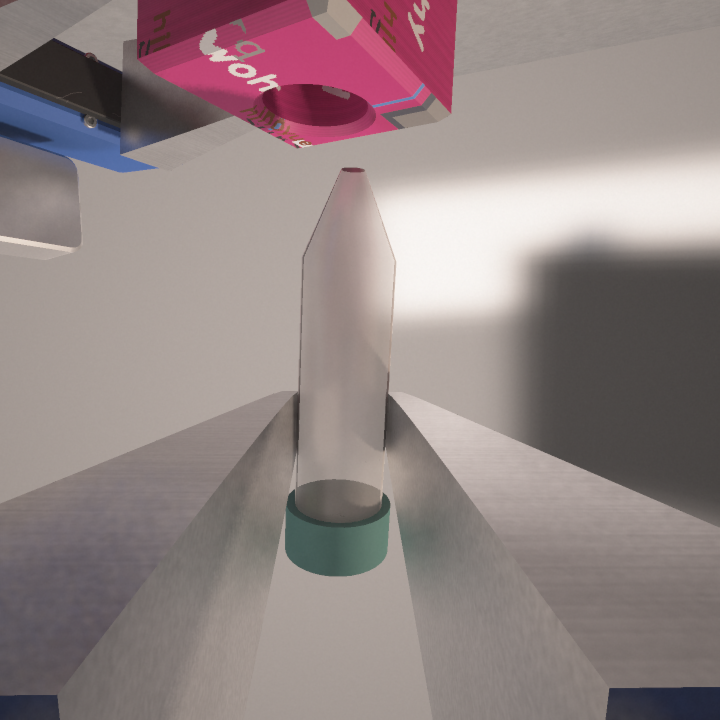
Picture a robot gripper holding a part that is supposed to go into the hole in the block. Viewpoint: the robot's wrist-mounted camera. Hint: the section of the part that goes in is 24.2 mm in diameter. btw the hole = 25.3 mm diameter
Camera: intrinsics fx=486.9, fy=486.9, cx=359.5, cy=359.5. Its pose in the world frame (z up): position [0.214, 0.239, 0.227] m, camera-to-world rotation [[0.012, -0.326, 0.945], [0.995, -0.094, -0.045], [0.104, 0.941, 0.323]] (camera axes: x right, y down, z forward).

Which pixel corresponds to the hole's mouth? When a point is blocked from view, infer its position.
(315, 113)
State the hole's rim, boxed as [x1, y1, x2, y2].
[262, 88, 367, 134]
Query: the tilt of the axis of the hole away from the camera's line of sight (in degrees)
68
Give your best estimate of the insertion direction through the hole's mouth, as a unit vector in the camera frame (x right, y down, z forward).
[0.04, -1.00, -0.08]
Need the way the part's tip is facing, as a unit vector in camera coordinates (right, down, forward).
[0.05, -0.98, -0.17]
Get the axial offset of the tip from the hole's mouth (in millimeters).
12
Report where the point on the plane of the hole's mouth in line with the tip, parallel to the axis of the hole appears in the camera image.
(355, 120)
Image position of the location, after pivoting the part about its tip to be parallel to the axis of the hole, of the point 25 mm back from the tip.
(349, 271)
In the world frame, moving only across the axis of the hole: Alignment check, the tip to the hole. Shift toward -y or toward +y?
-y
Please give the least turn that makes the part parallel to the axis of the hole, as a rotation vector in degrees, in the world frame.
[0, -6, -1]
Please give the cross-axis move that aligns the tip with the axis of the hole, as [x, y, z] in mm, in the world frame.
[-2.5, -9.4, -2.0]
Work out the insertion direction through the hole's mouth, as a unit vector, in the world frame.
[0.25, 0.14, -0.96]
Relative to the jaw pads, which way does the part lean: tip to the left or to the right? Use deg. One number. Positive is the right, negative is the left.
2
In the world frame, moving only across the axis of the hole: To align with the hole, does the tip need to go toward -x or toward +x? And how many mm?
3 mm -x
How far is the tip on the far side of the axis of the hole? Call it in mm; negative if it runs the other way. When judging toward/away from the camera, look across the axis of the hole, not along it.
2
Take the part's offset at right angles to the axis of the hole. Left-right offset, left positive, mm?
-10 mm
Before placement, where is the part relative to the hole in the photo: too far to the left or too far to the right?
It's too far to the right.
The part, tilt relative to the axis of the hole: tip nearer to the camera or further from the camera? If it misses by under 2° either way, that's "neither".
nearer
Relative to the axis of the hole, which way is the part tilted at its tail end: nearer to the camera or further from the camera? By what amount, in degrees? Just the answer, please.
6° further
